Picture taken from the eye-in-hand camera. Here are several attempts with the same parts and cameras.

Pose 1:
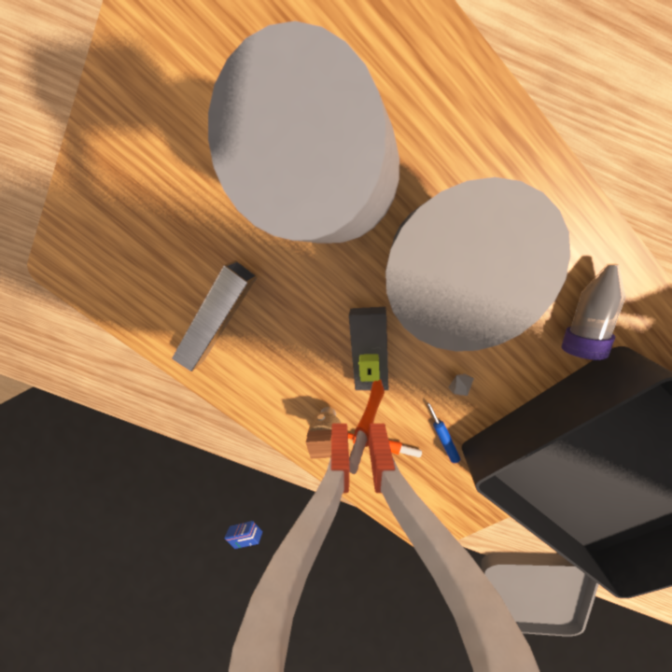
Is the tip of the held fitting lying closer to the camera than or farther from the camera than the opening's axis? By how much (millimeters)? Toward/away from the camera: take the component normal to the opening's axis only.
0.8 mm farther
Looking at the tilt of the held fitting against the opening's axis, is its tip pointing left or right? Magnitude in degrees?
12° right
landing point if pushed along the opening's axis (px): (380, 372)
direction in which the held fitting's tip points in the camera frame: [0.32, -0.42, 0.85]

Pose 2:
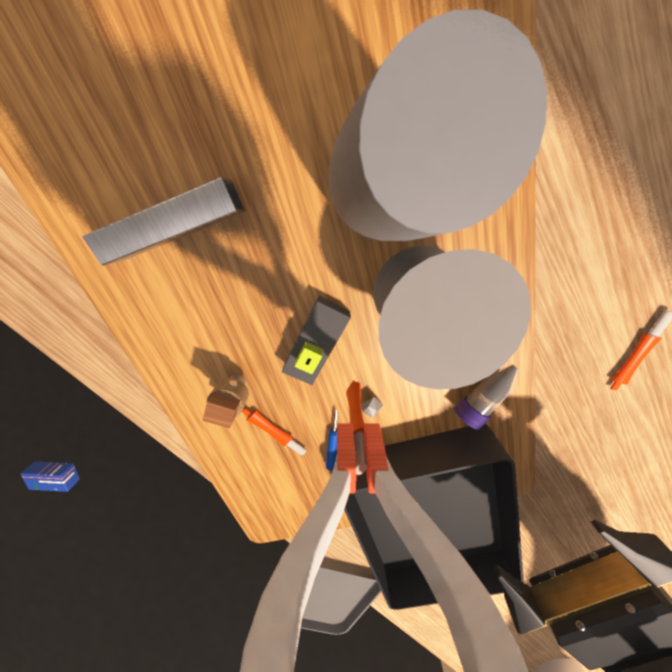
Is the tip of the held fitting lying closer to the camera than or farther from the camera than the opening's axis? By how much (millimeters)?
9.4 mm farther
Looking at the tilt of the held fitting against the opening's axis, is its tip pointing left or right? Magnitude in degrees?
0°
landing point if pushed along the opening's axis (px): (351, 374)
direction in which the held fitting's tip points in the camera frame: [0.00, -0.41, 0.91]
